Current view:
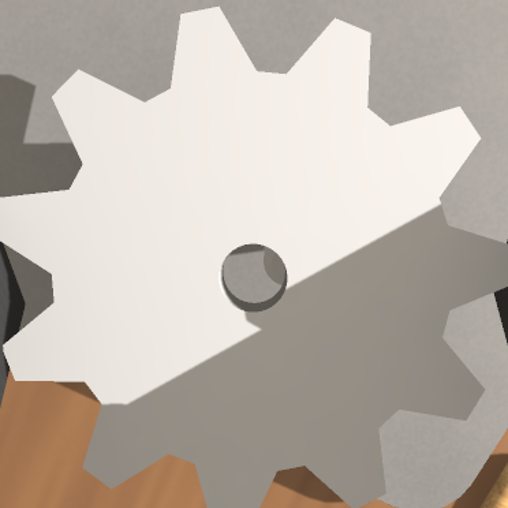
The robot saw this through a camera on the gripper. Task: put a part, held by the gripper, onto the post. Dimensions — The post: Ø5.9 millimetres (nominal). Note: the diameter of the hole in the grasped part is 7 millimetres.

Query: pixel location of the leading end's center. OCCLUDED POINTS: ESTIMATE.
(254, 272)
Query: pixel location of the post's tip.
(288, 263)
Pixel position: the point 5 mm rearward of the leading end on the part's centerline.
(253, 275)
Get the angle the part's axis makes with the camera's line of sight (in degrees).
4.0
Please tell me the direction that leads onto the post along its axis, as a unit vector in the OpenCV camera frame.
[0.00, -0.29, 0.96]
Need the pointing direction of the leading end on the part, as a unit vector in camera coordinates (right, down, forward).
[-0.01, -0.13, 0.99]
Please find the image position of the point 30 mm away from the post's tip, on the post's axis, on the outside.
(296, 344)
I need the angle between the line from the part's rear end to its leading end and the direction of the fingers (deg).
41.8
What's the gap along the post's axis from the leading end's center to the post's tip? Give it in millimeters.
Hard to tell from nearly end-on: about 0 to 8 mm. A look from the side would settle it.
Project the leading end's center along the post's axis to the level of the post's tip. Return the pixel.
(254, 263)
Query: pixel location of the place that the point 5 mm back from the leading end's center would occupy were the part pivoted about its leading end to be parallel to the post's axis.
(253, 283)
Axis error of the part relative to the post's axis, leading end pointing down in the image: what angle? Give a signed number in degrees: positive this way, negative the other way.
+9.5
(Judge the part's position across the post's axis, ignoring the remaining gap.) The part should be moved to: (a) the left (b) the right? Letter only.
b
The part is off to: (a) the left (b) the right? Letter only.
a
